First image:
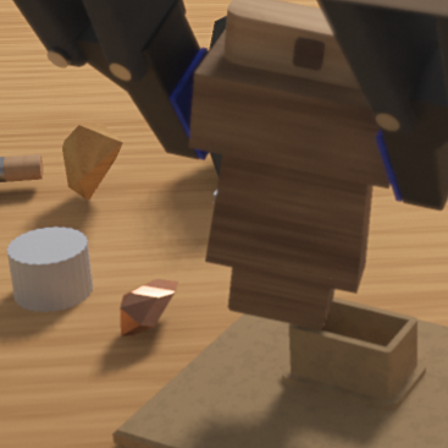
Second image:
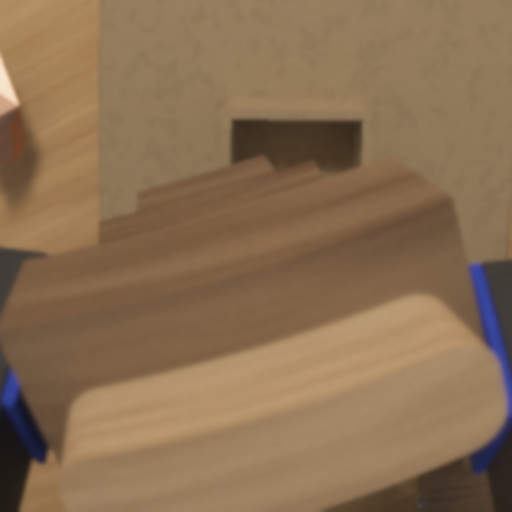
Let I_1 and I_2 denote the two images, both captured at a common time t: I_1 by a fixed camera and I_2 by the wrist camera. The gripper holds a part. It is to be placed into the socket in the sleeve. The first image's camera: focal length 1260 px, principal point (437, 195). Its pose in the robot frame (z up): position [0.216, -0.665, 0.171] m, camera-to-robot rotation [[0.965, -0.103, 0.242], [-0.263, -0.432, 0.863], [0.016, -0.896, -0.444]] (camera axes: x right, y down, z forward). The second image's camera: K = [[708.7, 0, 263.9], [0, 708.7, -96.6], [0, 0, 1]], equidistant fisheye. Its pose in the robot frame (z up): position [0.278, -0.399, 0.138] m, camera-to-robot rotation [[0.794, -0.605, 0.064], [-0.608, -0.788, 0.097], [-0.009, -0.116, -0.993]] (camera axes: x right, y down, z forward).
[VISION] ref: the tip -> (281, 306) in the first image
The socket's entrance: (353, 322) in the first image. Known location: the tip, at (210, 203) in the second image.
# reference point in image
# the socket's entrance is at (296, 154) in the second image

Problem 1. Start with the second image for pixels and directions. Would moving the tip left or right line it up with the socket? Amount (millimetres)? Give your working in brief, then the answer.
Tip at (210, 203), socket at (296, 154)
Gap along the axis ≈ 4.8 mm
Pushed straight in, it lands at (212, 195)
Its miss has a component of 80.0 px left
Scale that way ≈ 5.86 px/mm
Offset = 80.0 / 5.86 = 13.7 mm
Answer: right, 13.7 mm
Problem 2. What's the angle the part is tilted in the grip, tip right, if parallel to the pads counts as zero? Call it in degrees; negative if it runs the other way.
-10
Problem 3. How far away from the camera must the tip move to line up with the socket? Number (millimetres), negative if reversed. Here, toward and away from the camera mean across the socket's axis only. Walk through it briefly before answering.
The second image: tip at (210, 203), socket at (296, 154)
The first image: tip at (281, 306), socket at (353, 322)
Let g be the gap along the axis, d the offset away from the second image's camera, and s the offset to the right in the second image
s ≈ -13.7 mm
In the second image it looks 6.2 mm out along the axis: 0.24 g + 0.94 d + 0.23 s = 6.2
In the first image it looks 3.9 mm out along the axis: 0.85 g - 0.46 d - 0.27 s = 3.9
Solving: g = 4.9 mm, d = 8.7 mm
Answer: -8.7
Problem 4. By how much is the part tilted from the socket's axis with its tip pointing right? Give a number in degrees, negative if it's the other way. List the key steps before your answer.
Tip at (210, 203)
50 mm back along its center line: (253, 349)
If it were straight, that would be at (169, 346)
The difference has a component of 84.0 px right
At about 10.12 px/mm, that's 84.0 / 10.12 = 8.3 mm
Its rear end leans asin(8.3 / 50) = 10° that way, so its tip points left
Answer: -10
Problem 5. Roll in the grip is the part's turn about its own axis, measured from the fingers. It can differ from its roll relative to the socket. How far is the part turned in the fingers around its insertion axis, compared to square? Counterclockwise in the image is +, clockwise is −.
17°
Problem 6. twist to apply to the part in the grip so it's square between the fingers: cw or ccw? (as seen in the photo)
cw
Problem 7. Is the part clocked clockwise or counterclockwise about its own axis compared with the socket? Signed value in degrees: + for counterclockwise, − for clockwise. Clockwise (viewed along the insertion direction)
17
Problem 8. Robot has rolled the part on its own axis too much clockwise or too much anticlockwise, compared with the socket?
anticlockwise
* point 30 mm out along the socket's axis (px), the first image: (351, 203)
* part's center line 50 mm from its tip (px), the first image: (306, 108)
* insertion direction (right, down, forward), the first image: [-0.02, 0.90, 0.44]
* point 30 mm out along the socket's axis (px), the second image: (304, 208)
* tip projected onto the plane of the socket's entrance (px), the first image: (281, 324)
